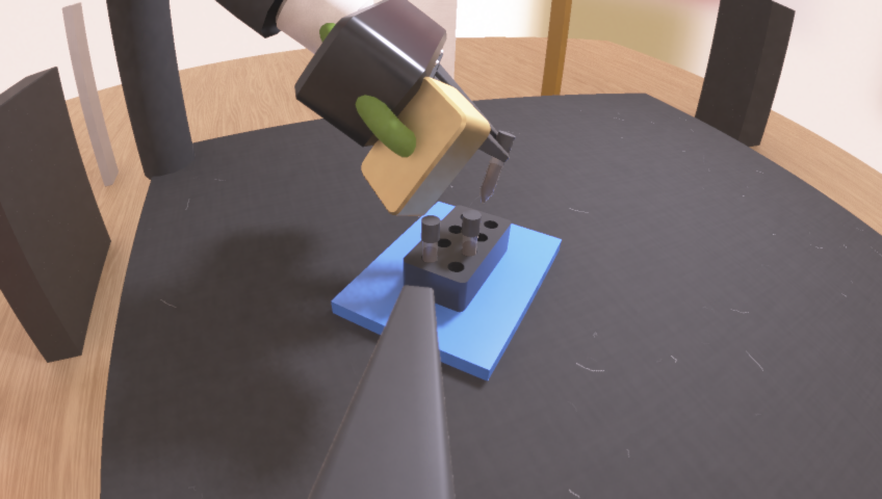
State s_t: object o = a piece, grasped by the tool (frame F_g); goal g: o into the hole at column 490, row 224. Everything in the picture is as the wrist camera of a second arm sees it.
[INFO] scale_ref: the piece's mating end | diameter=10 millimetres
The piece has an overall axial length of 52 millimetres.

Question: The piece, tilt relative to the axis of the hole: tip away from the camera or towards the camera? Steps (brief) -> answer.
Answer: If it were straight, the piece would be seen about 60° from end-on
It's seen about 72° from end-on
Its top leans 72 - 60 = 12° away from the camera, so its tip points towards the camera
So: Towards

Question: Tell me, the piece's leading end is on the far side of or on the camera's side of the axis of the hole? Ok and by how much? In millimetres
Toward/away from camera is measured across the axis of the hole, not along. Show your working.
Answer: Tip at (482, 202), hole at (490, 224)
Gap along the axis ≈ 20.5 mm
Pushed straight in, it lands at (479, 226)
Its miss has a component of 3.5 px towards the camera
Scale that way ≈ 0.74 px/mm
Offset = 3.5 / 0.74 = 4.7 mm
So: Camera's side, 4.7 mm

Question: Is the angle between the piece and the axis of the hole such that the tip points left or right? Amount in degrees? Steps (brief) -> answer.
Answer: Tip at (482, 202)
50 mm back along its center line: (505, 137)
If it were straight, that would be at (488, 137)
The difference has a component of 17.3 px right
At about 1.5 px/mm, that's 17.3 / 1.5 = 11.5 mm
Its top leans asin(11.5 / 50) = 13° that way, so its tip points left
So: Left, 13 degrees
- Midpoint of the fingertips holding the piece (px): (506, 153)
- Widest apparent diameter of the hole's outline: 15 px
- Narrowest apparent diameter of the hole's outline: 8 px
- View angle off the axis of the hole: 57 degrees
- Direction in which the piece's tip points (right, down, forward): [-0.29, 0.86, 0.42]
